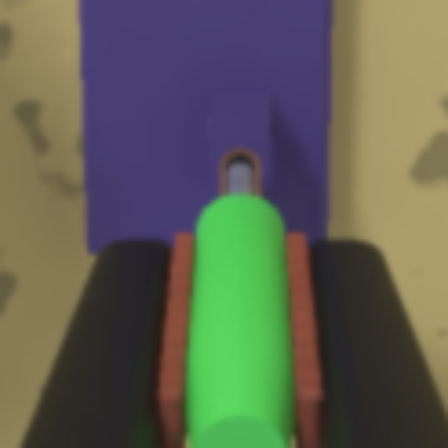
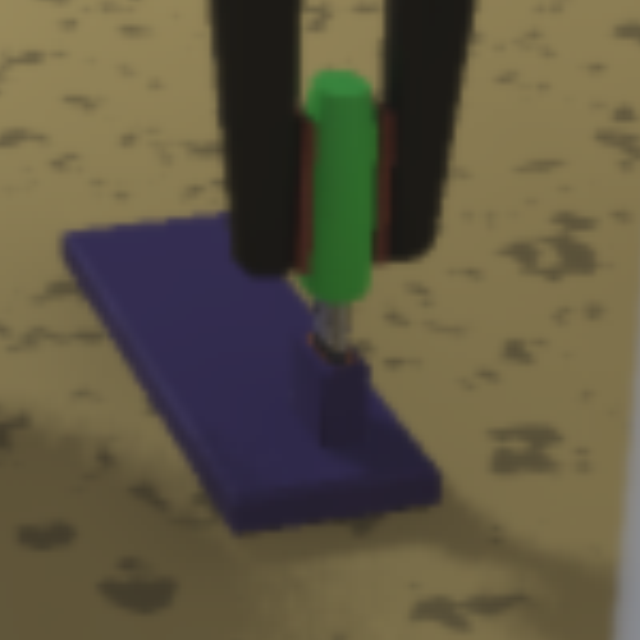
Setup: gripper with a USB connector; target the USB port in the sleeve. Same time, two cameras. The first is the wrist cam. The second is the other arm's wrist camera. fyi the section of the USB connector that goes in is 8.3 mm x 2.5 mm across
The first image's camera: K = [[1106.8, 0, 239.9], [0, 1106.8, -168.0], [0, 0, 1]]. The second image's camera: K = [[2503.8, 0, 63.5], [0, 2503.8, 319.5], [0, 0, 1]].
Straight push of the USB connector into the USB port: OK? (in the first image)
Yes. It's lined up and straight, so guide it straight in.
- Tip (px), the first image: x=240, y=202
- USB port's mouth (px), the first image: x=240, y=193
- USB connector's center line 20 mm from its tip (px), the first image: x=240, y=340
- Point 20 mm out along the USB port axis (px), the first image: x=240, y=327
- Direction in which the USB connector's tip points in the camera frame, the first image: [0.00, -0.21, 0.98]
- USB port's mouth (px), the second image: x=330, y=348
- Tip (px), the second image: x=330, y=337
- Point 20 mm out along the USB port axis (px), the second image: x=336, y=197
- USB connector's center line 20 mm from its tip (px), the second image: x=336, y=186
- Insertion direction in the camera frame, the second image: [0.01, 0.89, 0.45]
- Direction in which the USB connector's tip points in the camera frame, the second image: [0.01, 0.89, 0.45]
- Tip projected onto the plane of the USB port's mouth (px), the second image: x=330, y=348
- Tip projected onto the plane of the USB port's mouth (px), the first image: x=240, y=193
